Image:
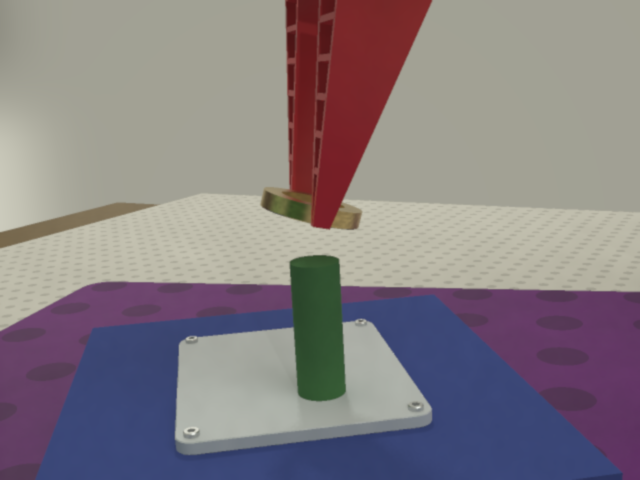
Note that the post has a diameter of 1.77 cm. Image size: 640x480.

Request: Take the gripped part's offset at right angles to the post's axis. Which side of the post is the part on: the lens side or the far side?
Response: the far side
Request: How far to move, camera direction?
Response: 9 mm toward the camera.
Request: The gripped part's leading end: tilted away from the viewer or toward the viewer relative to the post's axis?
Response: Toward
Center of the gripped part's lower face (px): x=309, y=216
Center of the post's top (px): x=314, y=261
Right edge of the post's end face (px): x=339, y=259
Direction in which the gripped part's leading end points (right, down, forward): [-0.23, 0.96, 0.15]
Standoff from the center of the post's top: 14 mm
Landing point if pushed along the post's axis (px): x=311, y=255
